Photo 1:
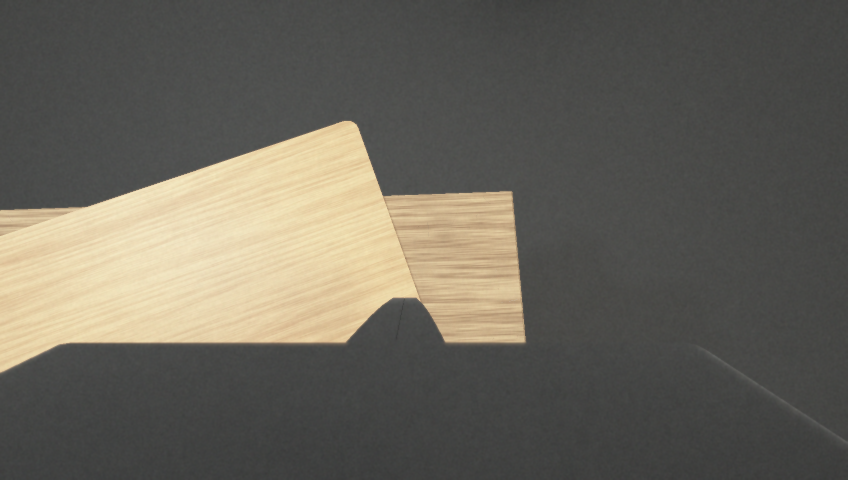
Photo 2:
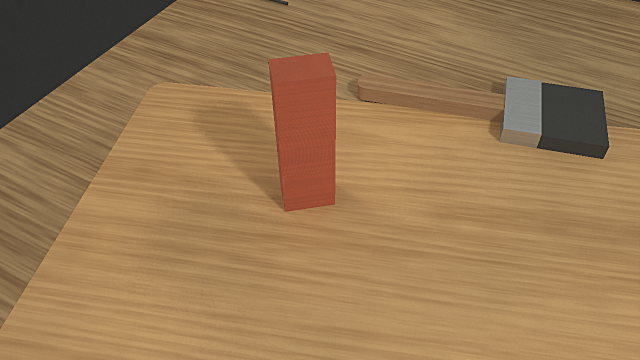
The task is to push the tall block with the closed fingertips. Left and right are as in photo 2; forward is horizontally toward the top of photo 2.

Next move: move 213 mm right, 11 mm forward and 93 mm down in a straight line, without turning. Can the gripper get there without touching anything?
Yes
